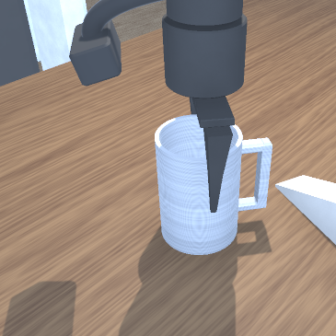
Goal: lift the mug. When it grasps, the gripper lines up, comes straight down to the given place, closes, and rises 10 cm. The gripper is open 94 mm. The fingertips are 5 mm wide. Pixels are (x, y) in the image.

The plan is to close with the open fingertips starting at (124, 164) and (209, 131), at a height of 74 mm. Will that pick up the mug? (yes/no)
no
